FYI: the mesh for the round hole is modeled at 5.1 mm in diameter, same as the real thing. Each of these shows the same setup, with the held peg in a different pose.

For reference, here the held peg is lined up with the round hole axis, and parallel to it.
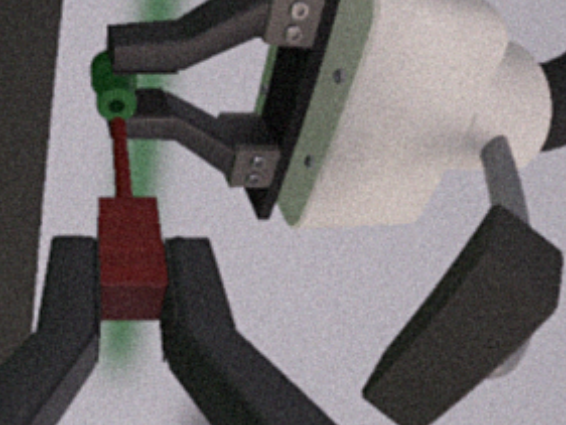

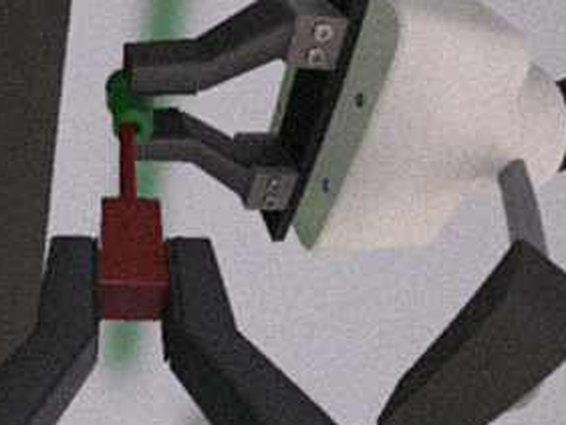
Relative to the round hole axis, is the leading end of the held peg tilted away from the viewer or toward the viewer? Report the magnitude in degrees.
away, 2 degrees
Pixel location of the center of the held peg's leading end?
[125, 127]
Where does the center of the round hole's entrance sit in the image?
[133, 128]

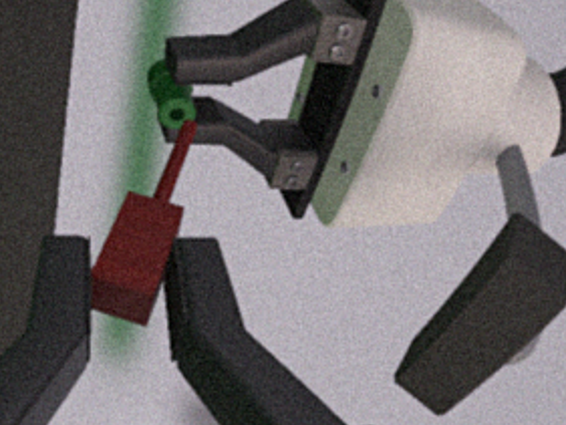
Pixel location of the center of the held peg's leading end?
[189, 125]
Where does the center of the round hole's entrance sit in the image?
[177, 114]

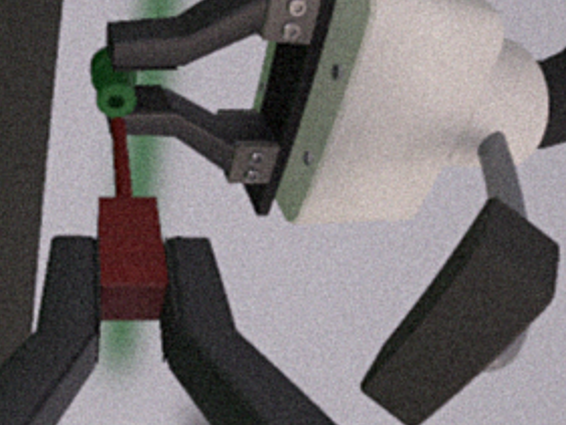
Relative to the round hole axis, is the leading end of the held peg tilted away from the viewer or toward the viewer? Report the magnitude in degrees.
0 degrees
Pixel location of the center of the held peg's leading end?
[117, 122]
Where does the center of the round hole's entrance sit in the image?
[115, 102]

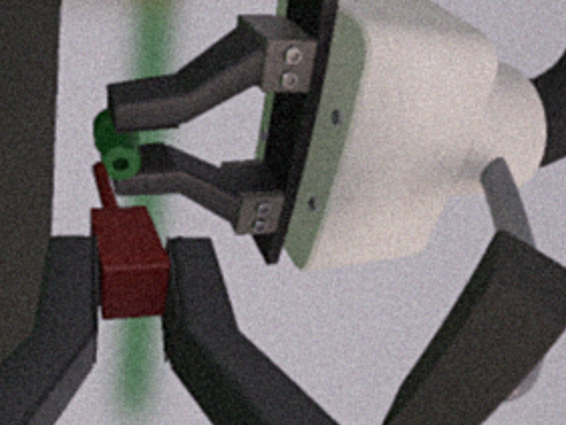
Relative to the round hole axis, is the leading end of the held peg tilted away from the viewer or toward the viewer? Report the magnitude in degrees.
away, 10 degrees
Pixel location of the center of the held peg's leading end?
[98, 167]
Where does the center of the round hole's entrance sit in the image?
[120, 164]

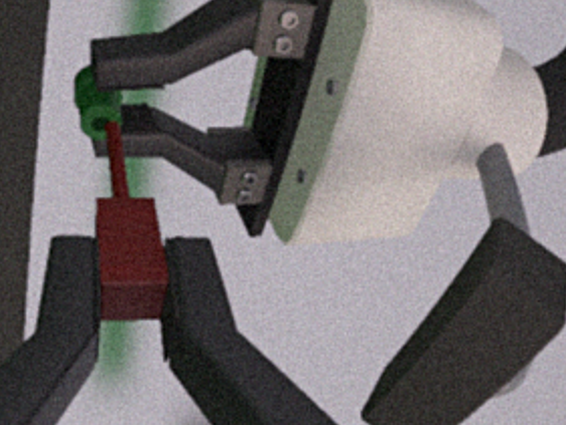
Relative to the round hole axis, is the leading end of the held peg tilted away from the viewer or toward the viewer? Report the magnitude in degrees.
0 degrees
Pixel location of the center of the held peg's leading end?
[112, 126]
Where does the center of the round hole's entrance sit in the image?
[100, 124]

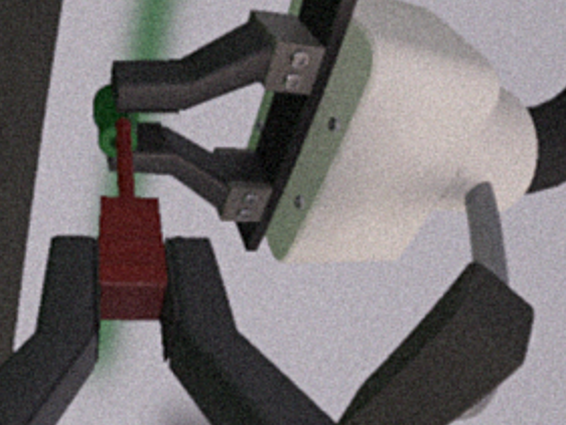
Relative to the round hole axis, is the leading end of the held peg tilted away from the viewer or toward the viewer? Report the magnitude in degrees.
0 degrees
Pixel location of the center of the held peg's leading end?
[122, 123]
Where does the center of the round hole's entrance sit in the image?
[117, 143]

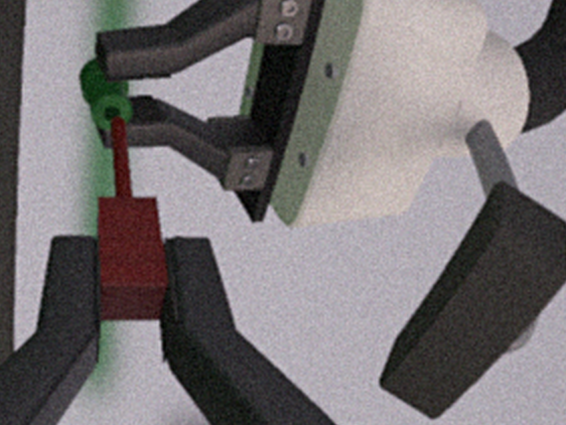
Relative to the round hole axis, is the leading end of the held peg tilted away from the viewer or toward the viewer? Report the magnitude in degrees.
toward, 1 degree
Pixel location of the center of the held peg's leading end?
[117, 122]
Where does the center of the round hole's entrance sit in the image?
[111, 113]
